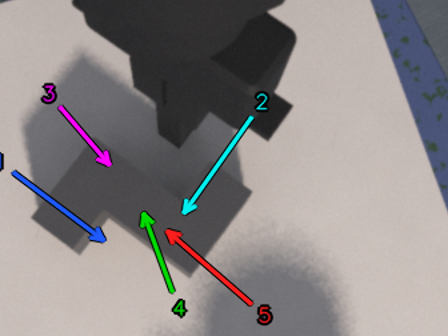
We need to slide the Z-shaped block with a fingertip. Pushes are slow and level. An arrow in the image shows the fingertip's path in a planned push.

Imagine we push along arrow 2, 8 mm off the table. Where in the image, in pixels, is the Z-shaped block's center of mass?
(143, 209)

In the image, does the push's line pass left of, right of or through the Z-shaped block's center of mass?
Right of it

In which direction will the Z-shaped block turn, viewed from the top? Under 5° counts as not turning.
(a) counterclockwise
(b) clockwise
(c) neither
b
